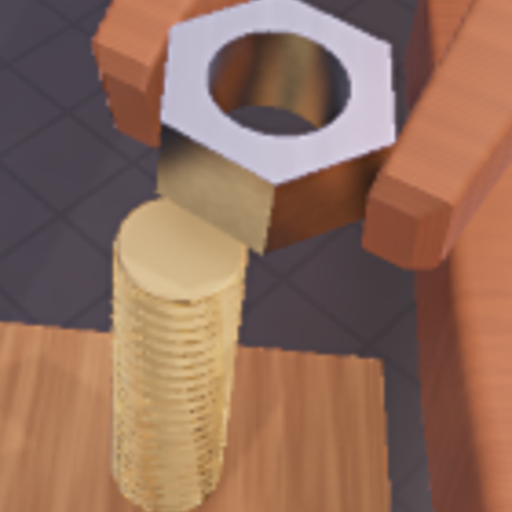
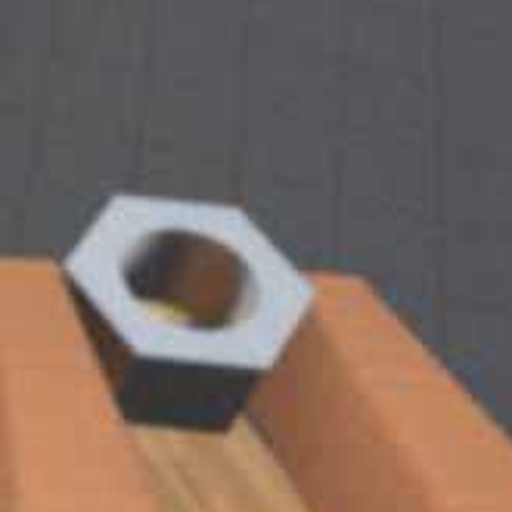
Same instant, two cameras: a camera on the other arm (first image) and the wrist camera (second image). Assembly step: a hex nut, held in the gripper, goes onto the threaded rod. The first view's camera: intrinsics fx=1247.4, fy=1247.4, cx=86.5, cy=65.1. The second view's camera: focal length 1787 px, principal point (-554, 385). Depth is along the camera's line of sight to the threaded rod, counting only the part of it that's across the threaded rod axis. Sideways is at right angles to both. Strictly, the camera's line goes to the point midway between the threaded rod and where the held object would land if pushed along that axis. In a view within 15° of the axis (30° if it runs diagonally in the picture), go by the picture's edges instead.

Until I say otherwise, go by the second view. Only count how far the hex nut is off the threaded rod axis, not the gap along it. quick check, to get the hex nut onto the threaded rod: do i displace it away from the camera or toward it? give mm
away from the camera, 11 mm

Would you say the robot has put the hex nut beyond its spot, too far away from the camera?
No

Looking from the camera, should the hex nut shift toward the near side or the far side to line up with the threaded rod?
Far side

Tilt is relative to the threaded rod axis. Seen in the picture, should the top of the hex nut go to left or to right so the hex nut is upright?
right

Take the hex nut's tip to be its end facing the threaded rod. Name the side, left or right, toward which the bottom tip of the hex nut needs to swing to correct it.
left

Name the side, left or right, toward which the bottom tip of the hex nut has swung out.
right
